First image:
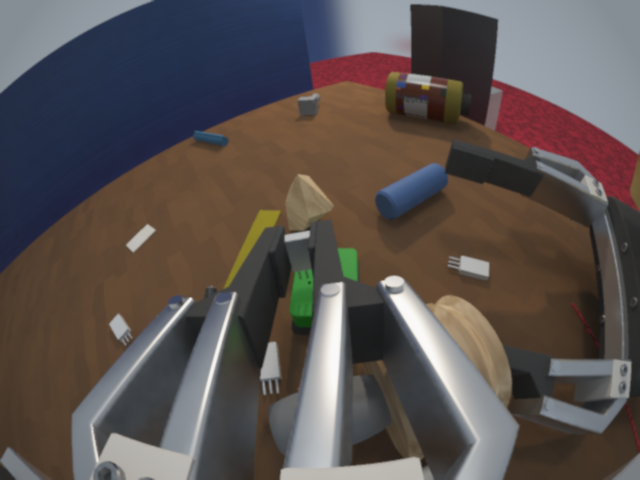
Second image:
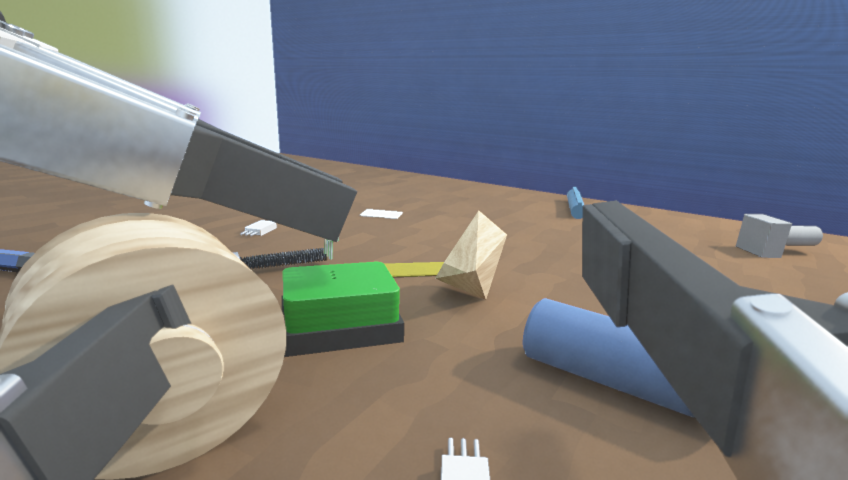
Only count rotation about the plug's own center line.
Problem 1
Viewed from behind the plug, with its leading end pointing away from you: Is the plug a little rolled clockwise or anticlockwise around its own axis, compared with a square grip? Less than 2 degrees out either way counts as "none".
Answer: anticlockwise
